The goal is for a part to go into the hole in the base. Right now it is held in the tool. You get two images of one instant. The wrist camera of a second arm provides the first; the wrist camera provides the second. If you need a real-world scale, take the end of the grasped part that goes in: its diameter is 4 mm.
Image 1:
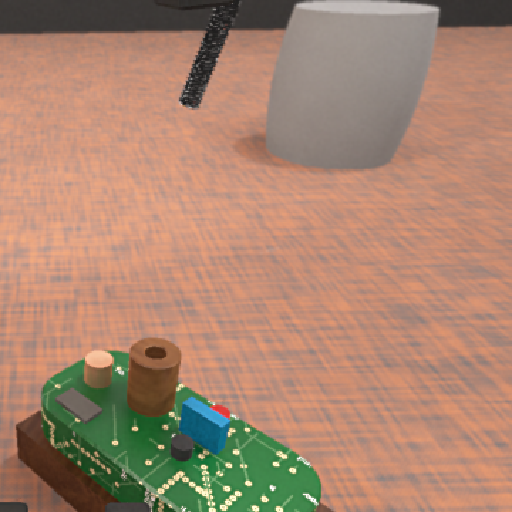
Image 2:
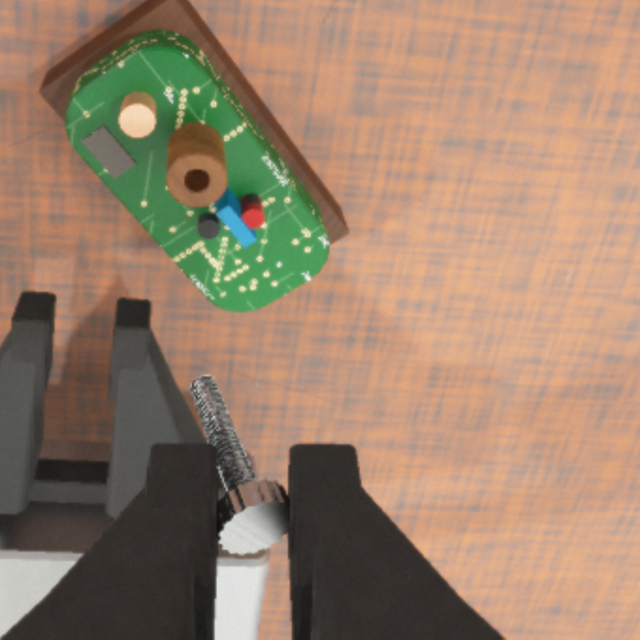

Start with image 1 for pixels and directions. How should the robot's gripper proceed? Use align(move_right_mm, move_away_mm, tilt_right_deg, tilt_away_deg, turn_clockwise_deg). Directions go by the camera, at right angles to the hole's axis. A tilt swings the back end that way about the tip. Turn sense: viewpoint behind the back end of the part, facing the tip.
align(-0.8, 2.7, -16, 1, 0)
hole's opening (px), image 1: [155, 351]
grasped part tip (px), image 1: [187, 105]
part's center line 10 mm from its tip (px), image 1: [212, 43]
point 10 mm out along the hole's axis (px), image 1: [159, 316]
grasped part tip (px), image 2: [202, 383]
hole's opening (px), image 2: [196, 181]
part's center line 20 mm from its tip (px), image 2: [247, 502]
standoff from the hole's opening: 56.0 mm
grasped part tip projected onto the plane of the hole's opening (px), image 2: [196, 194]
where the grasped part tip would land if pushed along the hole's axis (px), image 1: [158, 359]

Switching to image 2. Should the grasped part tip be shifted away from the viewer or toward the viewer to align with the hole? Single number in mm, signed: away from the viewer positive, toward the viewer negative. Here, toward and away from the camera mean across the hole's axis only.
-2.8

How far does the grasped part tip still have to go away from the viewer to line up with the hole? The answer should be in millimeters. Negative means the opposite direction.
-2.8
